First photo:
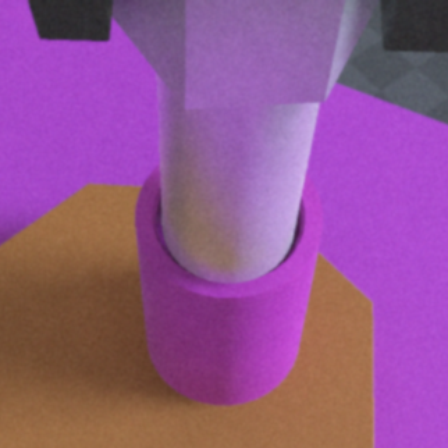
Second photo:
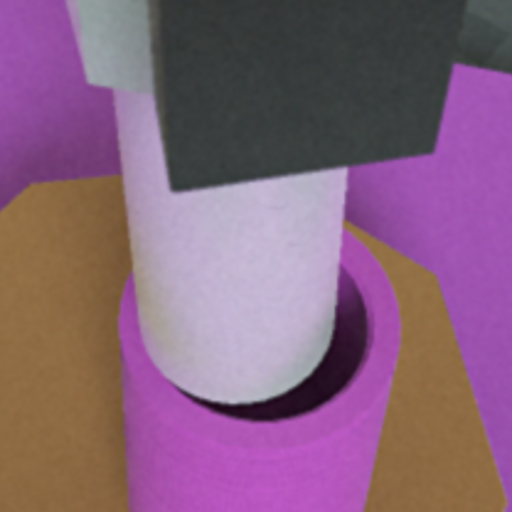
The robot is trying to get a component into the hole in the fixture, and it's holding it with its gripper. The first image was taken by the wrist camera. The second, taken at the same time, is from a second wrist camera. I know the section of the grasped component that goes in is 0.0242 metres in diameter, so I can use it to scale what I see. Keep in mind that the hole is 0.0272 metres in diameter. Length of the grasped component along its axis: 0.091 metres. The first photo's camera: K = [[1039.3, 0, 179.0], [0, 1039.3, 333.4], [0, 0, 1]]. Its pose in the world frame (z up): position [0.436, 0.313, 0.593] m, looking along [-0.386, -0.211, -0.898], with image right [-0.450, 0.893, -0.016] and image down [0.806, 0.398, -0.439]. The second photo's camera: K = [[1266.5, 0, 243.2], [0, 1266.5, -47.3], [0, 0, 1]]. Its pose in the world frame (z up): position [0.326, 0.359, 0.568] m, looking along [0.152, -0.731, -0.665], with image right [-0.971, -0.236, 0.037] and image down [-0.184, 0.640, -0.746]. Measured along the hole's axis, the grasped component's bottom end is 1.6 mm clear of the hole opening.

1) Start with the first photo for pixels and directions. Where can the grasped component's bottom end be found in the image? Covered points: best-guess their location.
[228, 224]

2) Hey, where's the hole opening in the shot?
[228, 214]

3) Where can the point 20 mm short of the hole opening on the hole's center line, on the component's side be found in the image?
[231, 150]

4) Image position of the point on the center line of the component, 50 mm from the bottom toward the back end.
[242, 46]

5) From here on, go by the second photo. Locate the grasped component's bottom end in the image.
[236, 311]

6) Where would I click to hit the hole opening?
[260, 315]

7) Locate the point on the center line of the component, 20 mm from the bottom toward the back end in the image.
[235, 216]

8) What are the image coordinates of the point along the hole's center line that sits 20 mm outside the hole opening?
[268, 218]

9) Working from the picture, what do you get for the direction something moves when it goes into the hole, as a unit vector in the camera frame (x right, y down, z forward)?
[-0.04, 0.75, 0.67]

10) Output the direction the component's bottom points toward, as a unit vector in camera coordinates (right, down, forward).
[0.00, 0.73, 0.68]

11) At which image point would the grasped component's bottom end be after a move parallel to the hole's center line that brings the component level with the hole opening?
[236, 318]

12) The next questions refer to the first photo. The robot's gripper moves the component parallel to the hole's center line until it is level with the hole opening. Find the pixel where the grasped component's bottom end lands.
[227, 228]

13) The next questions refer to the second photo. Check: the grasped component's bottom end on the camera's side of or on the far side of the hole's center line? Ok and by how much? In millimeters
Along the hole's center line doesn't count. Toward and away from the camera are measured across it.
Camera's side, 0.7 mm

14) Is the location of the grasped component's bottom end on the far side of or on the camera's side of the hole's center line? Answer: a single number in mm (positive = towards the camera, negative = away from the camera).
+0.7

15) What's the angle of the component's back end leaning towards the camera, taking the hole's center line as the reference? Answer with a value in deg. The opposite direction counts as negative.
+1.4

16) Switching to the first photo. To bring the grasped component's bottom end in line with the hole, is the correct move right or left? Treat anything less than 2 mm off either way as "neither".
neither
